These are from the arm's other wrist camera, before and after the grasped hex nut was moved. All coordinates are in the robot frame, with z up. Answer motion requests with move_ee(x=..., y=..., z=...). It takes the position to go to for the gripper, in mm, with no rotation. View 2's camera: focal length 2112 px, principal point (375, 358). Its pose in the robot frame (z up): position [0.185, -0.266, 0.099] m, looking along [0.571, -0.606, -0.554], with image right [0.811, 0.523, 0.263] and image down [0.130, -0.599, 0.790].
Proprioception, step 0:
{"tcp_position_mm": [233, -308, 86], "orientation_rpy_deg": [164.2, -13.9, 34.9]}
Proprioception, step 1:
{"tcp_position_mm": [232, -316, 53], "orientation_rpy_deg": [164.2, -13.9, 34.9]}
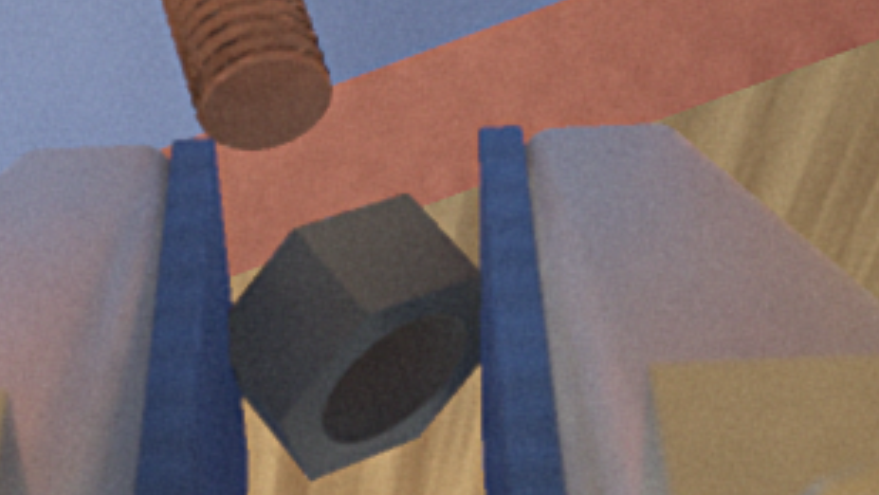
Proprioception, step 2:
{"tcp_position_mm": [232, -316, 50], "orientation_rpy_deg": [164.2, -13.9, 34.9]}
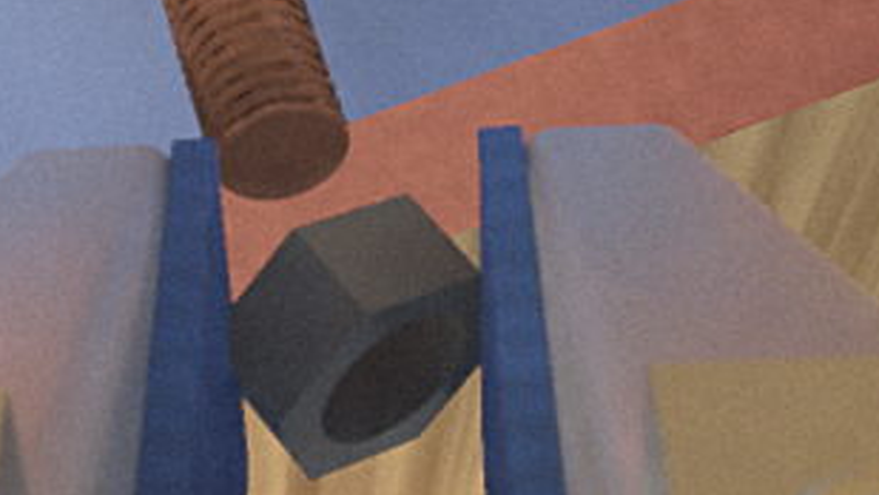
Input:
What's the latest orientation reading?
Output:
[164.2, -13.9, 34.9]

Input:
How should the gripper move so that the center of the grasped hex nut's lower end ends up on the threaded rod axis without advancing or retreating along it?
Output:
move_ee(x=231, y=-315, z=50)

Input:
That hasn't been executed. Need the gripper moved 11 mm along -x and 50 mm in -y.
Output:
move_ee(x=221, y=-366, z=50)
